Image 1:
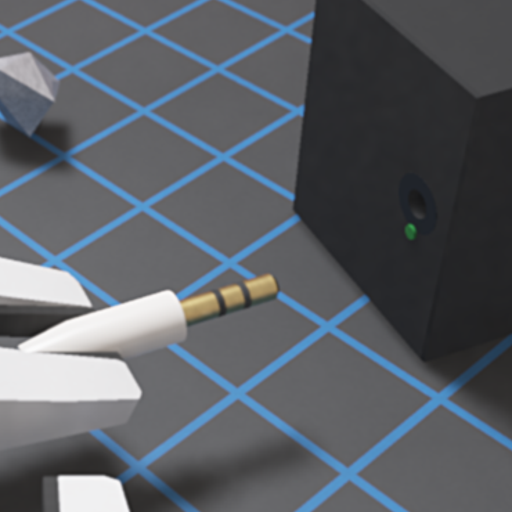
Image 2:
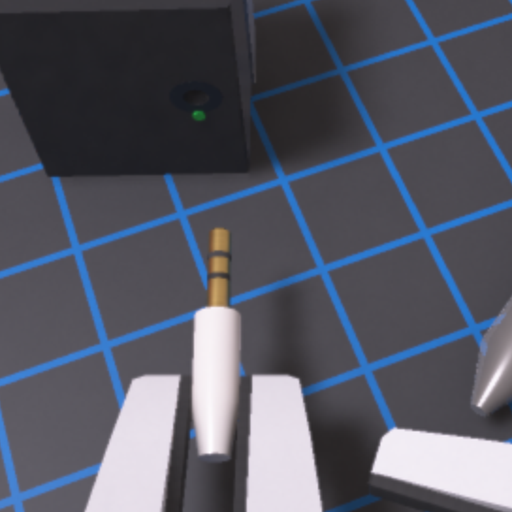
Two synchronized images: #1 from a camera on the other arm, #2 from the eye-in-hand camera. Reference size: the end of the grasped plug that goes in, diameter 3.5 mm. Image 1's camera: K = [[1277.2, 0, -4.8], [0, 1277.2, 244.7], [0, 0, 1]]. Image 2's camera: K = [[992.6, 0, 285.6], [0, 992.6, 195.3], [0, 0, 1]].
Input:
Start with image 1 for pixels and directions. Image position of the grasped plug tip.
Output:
x=274, y=285
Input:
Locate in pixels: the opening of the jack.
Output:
x=417, y=203
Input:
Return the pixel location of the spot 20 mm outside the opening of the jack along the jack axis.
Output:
x=282, y=243
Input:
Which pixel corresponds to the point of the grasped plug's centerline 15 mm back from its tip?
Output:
x=167, y=318
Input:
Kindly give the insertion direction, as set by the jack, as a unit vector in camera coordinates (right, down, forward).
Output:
[0.94, -0.26, 0.21]
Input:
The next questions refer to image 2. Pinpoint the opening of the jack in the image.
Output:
x=196, y=97
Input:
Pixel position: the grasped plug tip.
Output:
x=219, y=231
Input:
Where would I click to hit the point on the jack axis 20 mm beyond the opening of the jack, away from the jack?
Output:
x=190, y=204
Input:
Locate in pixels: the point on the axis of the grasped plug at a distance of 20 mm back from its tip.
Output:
x=216, y=355
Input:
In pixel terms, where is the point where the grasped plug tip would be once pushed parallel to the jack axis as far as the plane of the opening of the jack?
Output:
x=224, y=105
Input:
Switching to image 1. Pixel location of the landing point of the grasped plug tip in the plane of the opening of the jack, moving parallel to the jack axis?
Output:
x=433, y=237
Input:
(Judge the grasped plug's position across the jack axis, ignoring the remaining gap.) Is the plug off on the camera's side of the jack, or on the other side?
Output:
the camera's side
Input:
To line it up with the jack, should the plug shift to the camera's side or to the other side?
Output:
the other side
